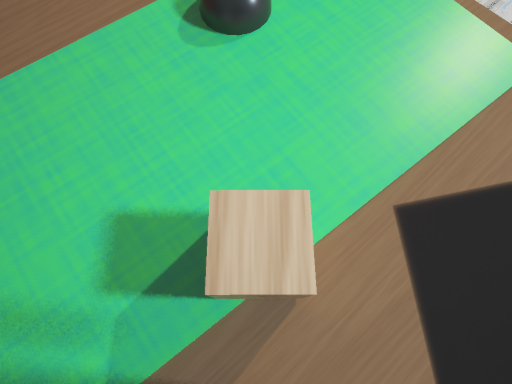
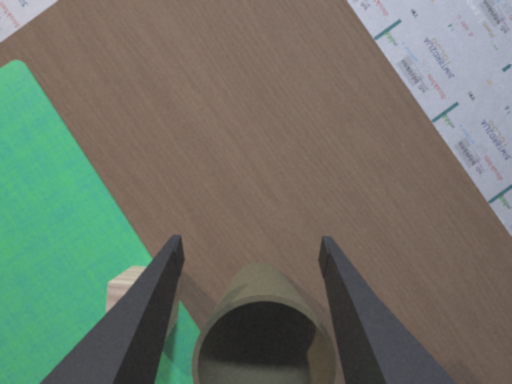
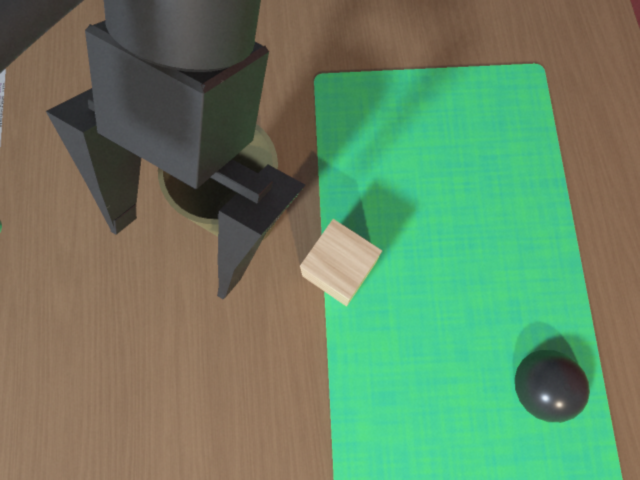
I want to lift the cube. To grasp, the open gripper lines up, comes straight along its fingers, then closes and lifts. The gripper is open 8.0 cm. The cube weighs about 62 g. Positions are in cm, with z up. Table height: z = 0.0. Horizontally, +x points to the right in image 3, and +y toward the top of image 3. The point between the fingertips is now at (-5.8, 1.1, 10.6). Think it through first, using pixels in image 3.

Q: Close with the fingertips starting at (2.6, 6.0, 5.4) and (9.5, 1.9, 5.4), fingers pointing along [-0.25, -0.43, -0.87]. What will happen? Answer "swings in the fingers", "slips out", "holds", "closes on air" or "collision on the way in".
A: Open fingertips: (305, 210) and (393, 260)
Their height above the table: 5.4 cm
Way in: clear.
Between the pads: nothing. They close 0.3 cm short of it.
Answer: closes on air
